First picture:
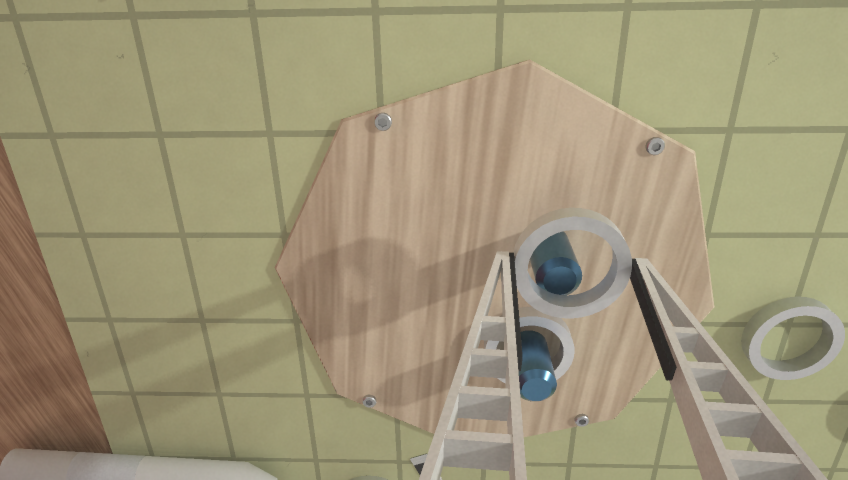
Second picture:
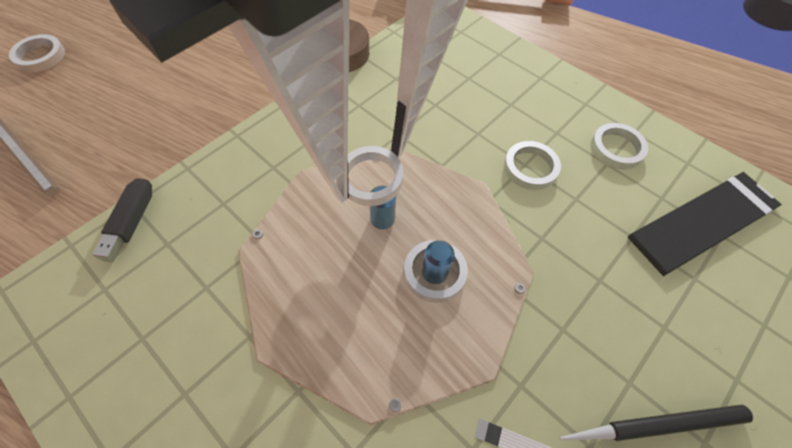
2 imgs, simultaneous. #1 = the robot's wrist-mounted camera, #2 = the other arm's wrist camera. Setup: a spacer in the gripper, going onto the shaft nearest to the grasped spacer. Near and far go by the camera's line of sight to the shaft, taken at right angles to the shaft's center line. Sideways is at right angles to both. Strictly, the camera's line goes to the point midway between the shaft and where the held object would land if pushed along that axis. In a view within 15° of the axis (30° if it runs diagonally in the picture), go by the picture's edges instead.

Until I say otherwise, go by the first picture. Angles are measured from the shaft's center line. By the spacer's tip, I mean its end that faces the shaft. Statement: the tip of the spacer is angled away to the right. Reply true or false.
true
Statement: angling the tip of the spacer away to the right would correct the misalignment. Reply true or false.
false
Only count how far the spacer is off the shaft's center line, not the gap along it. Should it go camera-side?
No.
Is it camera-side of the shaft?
Yes.
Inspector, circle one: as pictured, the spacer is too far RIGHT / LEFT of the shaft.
Right
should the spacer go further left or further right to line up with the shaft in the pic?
further left
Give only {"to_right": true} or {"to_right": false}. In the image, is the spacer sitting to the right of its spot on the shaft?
{"to_right": true}
